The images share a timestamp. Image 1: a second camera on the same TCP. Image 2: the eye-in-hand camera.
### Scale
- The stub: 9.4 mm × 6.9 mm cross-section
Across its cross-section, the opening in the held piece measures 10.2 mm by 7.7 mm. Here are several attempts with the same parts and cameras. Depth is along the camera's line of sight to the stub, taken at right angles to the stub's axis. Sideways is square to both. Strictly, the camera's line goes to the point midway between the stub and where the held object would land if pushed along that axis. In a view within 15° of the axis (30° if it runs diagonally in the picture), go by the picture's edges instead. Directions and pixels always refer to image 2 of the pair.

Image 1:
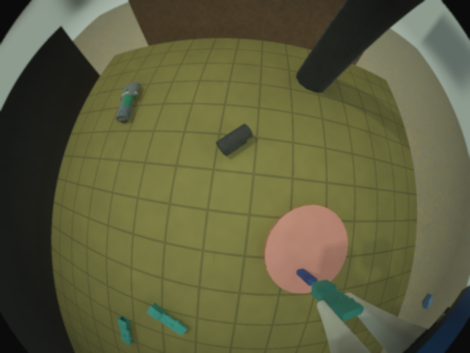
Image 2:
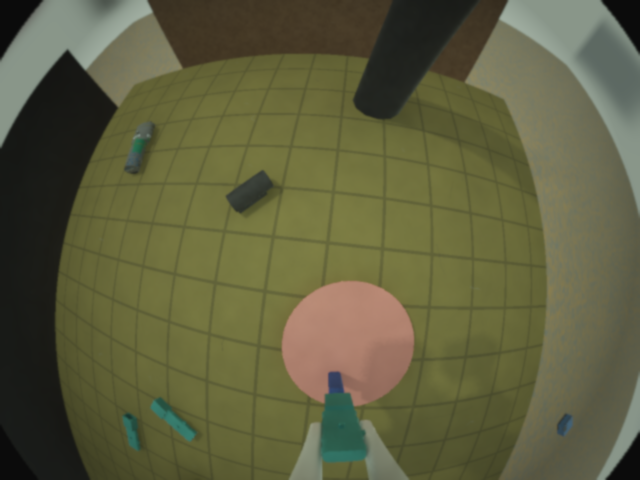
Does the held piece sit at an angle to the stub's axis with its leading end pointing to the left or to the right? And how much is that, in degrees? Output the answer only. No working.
0.0°

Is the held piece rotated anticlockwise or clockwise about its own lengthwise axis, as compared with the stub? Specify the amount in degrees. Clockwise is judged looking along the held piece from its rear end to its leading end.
0.0°

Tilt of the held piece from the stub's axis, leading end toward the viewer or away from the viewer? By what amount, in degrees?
0.0°

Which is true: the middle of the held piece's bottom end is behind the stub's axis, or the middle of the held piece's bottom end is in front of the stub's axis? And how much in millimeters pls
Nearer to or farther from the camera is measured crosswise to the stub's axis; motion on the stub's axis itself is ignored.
0.0 mm
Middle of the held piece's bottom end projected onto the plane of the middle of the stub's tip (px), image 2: (336, 393)

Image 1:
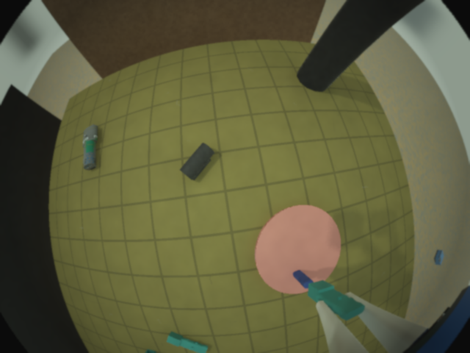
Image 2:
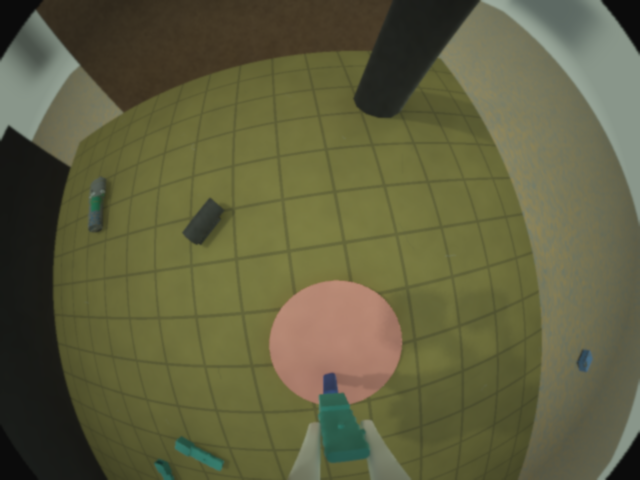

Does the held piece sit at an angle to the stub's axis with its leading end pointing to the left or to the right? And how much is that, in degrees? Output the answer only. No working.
5.3° left

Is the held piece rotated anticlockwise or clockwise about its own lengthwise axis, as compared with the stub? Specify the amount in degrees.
15.5° clockwise

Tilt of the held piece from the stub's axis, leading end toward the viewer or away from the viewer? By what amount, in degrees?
0.7° away

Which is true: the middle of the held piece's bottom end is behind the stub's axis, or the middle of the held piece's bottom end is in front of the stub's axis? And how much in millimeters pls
2.4 mm in front
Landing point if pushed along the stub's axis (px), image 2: (330, 392)

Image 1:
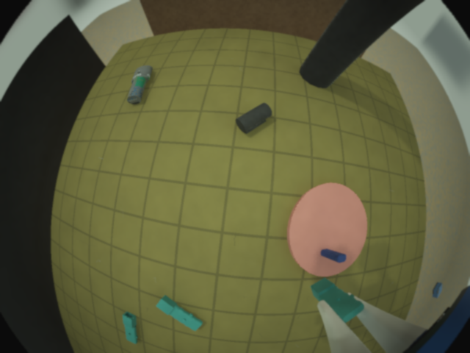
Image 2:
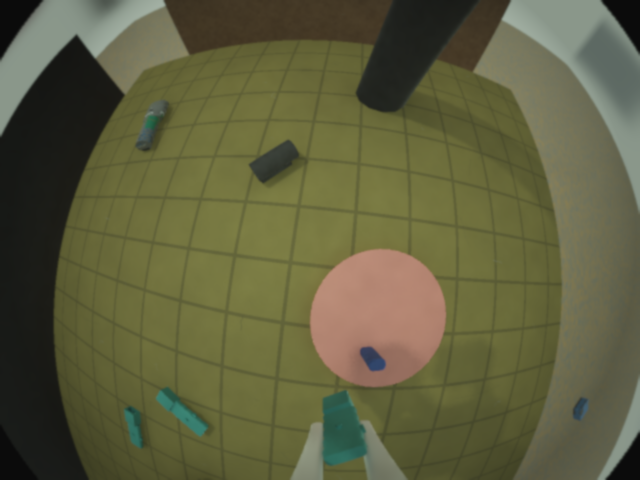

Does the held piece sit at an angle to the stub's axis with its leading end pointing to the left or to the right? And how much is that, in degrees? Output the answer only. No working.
0.0°

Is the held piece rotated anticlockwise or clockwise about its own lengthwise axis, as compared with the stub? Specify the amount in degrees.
20.7° anticlockwise

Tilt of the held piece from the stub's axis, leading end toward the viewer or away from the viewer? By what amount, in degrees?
0.0°

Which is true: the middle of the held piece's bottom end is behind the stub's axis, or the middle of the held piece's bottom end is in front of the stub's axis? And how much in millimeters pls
12.6 mm behind
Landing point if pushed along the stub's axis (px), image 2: (338, 401)

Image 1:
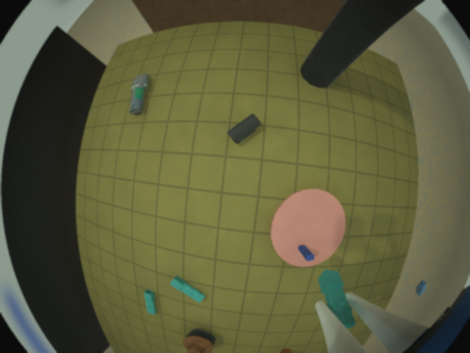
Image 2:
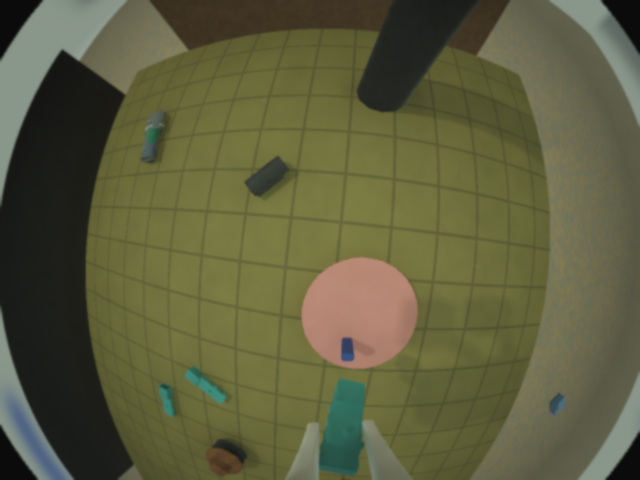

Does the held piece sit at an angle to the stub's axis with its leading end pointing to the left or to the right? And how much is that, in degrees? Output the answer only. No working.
6.7° right

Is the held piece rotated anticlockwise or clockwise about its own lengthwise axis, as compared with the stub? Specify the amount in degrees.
17.5° clockwise

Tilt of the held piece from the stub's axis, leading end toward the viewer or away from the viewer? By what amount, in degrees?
14.0° toward

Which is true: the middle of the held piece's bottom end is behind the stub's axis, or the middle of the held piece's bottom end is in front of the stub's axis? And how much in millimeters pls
3.4 mm in front
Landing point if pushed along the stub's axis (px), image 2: (347, 353)

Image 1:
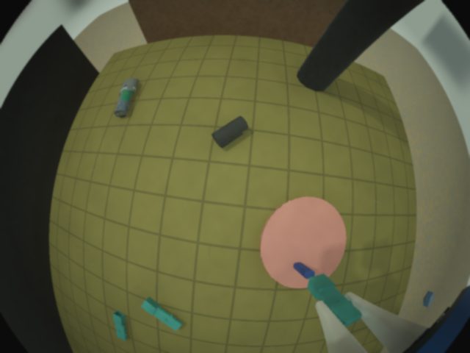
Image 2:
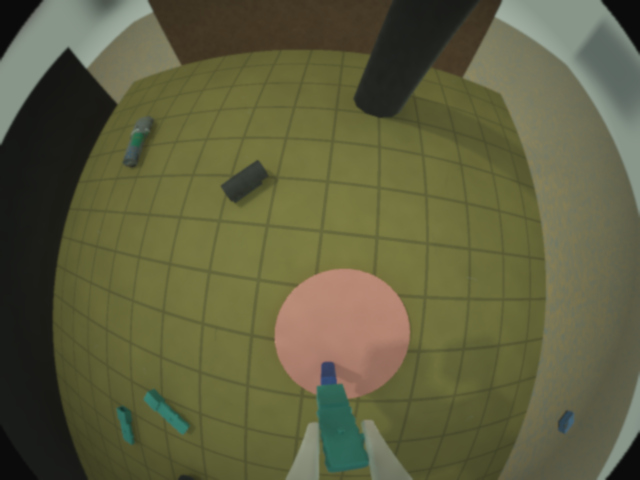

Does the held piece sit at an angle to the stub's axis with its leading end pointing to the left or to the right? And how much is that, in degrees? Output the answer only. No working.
6.5° left

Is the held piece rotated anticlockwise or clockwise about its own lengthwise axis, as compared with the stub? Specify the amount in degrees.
0.0°

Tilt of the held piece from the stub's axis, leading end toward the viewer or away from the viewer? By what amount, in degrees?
17.2° toward

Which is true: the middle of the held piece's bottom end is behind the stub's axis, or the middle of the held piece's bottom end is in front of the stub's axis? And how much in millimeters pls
1.6 mm behind
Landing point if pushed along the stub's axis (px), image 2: (329, 385)

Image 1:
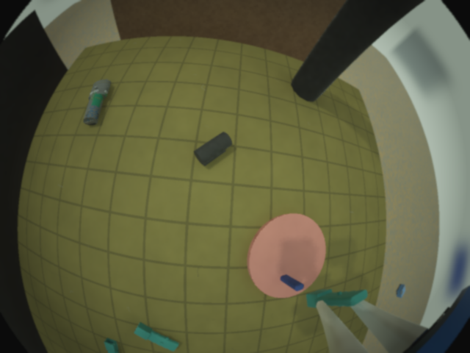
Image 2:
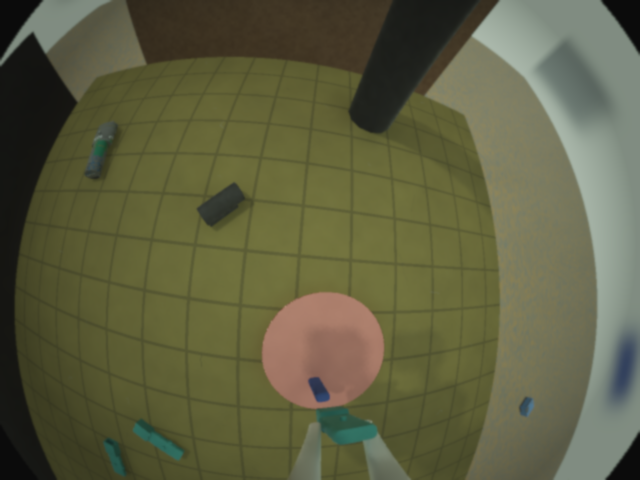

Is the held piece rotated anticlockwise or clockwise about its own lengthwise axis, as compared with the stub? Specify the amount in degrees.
3.5° clockwise

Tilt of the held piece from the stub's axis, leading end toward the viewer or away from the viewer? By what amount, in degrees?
19.9° away
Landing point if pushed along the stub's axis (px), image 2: (320, 399)
